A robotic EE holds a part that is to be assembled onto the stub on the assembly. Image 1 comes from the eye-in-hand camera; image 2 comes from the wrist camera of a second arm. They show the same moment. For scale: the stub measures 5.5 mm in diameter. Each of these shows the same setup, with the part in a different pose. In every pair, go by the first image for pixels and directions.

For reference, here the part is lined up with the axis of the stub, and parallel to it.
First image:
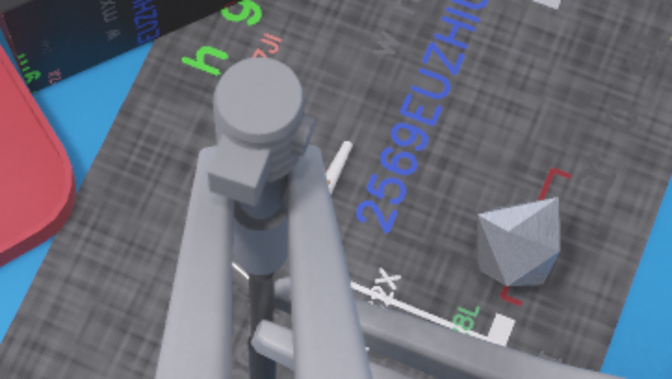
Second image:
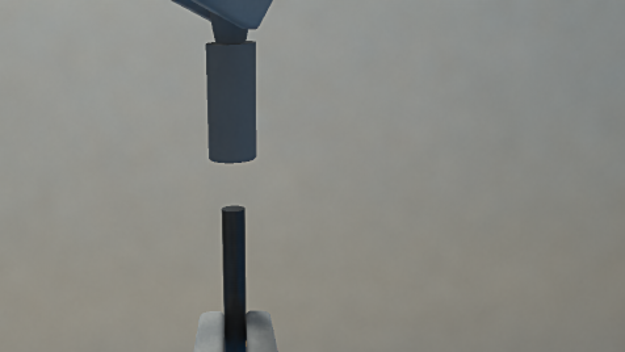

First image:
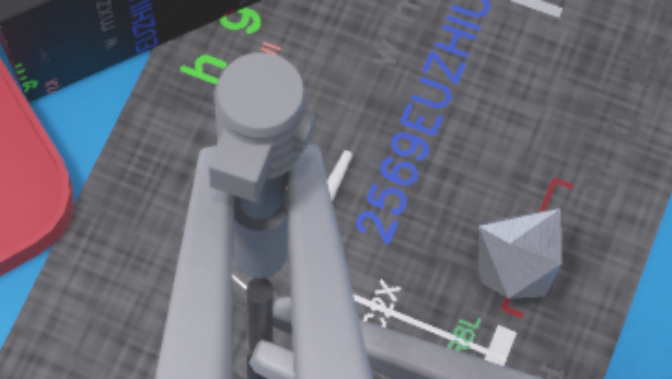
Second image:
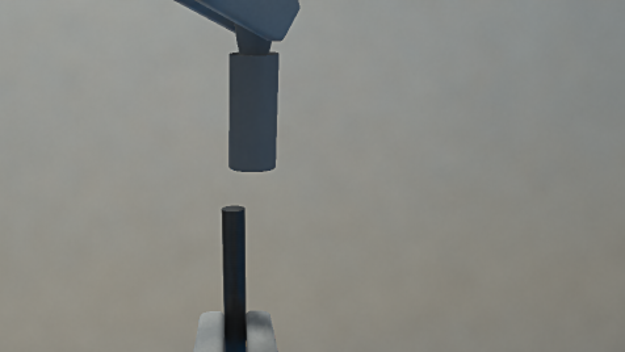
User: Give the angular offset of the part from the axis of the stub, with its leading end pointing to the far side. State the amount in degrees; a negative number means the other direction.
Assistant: -1
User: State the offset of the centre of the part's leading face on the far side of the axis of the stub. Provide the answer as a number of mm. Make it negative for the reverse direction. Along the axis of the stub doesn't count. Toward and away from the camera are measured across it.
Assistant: 5
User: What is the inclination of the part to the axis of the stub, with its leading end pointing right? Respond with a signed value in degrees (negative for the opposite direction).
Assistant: 0

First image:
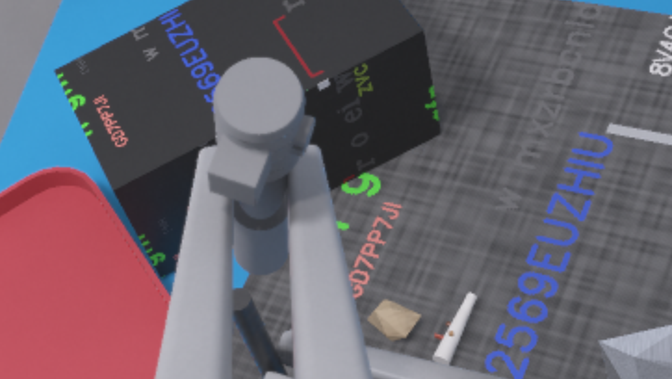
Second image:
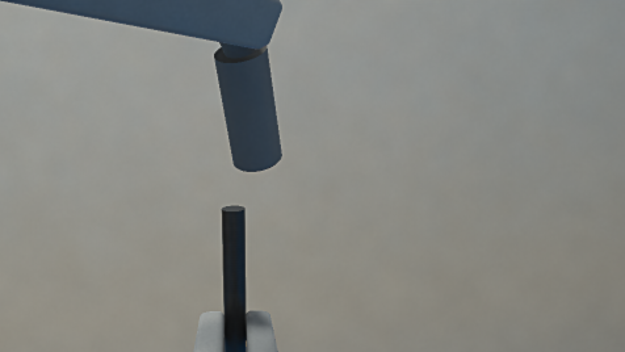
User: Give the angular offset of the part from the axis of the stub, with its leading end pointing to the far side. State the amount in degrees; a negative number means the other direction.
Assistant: 18
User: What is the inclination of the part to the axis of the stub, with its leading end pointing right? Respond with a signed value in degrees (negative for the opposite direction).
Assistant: -7

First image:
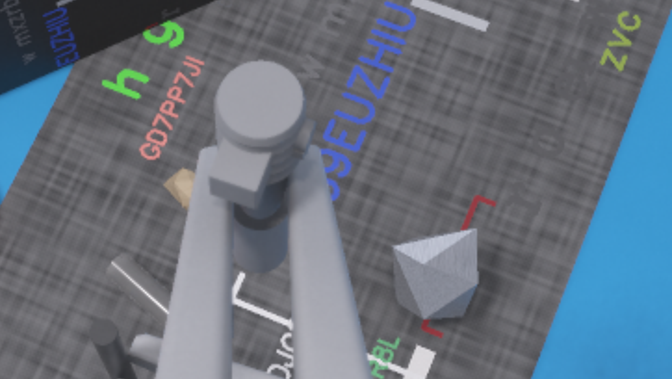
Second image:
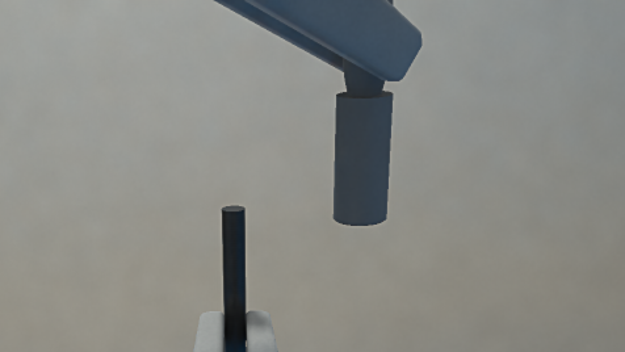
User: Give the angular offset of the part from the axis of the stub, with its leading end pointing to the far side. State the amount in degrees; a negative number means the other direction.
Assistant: 1
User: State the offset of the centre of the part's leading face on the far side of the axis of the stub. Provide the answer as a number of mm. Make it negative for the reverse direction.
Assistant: 9
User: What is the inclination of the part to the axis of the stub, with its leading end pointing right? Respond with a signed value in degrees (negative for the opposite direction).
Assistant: 0

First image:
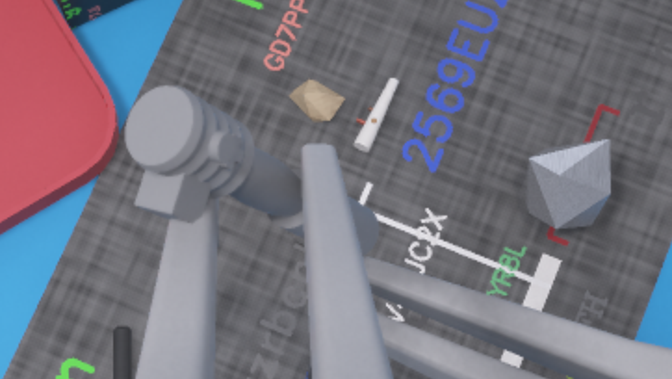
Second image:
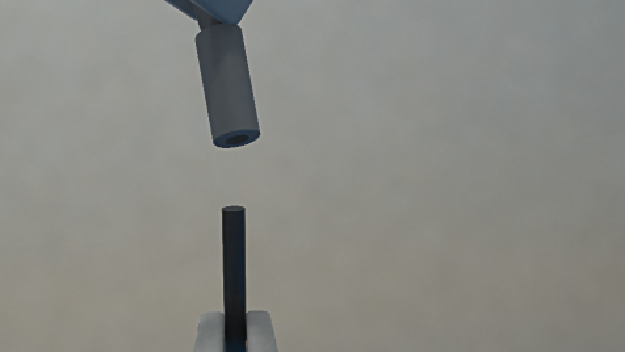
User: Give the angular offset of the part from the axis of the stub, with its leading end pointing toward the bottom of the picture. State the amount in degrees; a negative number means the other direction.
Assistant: 1
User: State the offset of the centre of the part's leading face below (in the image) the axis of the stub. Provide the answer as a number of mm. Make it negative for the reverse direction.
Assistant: -1
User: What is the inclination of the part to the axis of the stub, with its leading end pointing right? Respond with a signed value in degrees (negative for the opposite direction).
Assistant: 30
